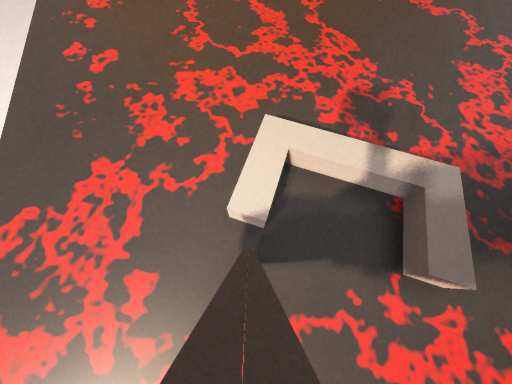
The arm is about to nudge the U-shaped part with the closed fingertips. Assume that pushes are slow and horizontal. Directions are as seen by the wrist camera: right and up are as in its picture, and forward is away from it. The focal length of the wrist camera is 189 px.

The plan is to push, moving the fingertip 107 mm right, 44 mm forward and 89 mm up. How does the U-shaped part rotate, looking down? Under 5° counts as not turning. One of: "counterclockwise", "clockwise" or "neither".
clockwise

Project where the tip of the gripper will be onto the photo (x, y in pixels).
[365, 146]

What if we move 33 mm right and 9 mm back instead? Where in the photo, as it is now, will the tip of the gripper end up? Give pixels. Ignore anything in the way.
[298, 265]
